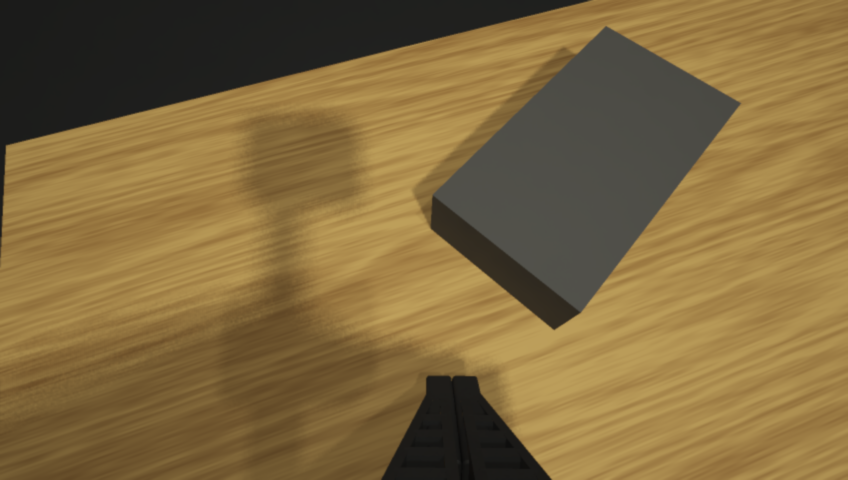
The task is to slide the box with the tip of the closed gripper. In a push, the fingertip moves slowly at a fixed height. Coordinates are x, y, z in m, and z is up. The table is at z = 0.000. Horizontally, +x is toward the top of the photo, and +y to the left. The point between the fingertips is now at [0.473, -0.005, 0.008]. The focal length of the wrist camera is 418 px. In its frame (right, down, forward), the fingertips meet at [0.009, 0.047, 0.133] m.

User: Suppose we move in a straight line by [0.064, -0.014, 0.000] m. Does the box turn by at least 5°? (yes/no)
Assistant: yes

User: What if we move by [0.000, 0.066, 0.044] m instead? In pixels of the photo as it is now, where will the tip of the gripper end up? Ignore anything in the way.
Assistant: [166, 374]

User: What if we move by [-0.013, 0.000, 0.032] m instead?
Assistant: [462, 439]
